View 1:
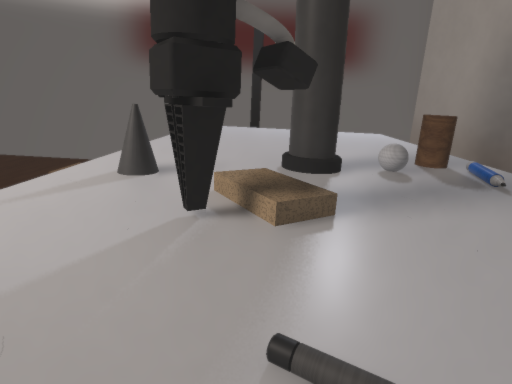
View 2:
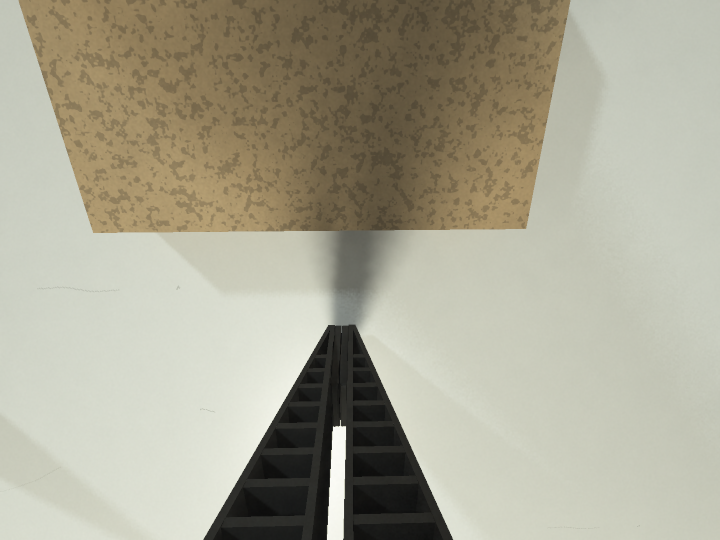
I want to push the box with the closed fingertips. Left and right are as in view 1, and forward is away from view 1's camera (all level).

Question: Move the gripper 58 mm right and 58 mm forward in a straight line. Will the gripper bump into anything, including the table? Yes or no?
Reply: Yes
